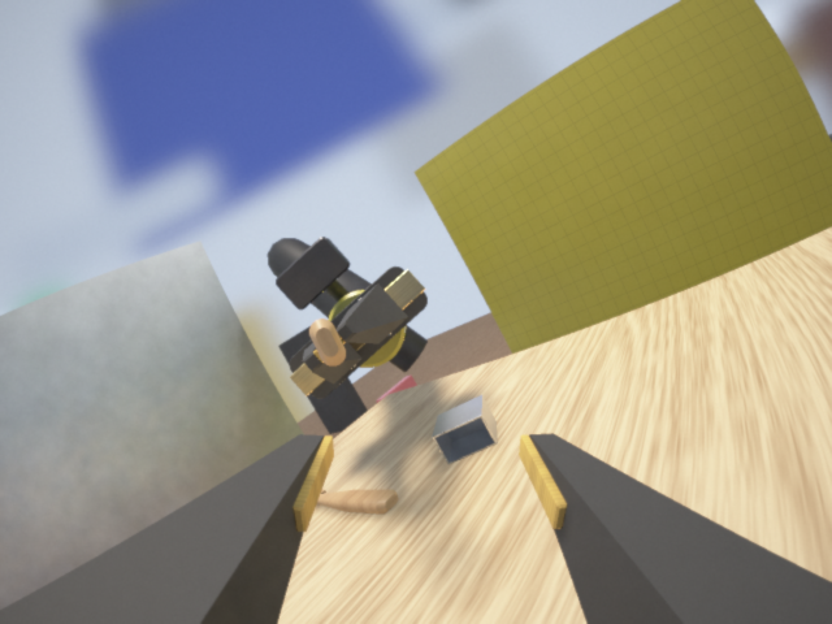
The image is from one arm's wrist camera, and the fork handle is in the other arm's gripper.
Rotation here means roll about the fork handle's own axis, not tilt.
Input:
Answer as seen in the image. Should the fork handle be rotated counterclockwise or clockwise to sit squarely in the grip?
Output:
Counterclockwise
